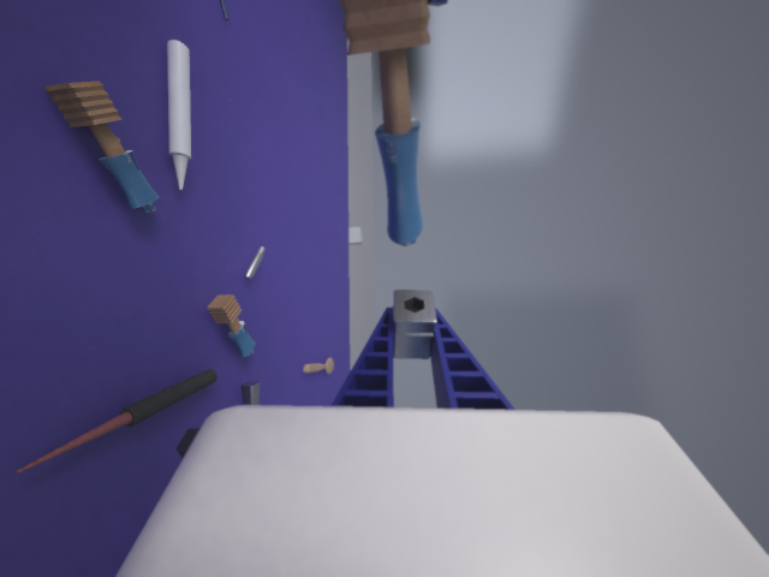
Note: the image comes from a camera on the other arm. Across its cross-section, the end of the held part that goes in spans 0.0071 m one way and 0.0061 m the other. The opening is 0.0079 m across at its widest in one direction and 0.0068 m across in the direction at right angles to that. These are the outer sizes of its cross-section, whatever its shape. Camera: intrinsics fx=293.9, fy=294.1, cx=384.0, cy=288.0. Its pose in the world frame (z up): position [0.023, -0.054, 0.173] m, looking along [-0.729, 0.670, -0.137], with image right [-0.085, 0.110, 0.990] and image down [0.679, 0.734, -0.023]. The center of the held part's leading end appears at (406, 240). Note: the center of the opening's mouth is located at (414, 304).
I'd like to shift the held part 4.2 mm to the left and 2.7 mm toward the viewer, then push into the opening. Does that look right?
Not yet. That move goes the wrong way. Swing the held part's back end 6.4° to the right, pivoting on its leading end. Roll it 6.0° anticlockwise, as seen from its back end. Move the held part 4.2 mm to the right and 2.7 mm toward the viewer. Then push it straight in.
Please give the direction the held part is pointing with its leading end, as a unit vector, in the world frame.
[0.00, 1.00, 0.00]
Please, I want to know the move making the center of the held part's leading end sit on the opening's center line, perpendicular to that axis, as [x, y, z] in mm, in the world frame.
[2.8, 0.4, 4.1]
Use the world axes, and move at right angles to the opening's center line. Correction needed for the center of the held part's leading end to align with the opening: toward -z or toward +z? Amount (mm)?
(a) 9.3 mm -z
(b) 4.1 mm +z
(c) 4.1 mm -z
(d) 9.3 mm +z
b
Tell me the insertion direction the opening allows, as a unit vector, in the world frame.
[0.01, 0.99, -0.11]
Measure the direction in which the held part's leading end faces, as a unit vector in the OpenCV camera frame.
[0.11, 0.74, 0.67]
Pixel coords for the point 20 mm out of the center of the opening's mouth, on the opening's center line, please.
(418, 259)
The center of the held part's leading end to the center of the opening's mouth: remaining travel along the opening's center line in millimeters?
25.1 mm
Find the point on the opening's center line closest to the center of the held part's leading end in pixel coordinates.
(419, 246)
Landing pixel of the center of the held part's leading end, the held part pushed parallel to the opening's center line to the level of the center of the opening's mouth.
(403, 298)
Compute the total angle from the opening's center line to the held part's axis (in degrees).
6.4
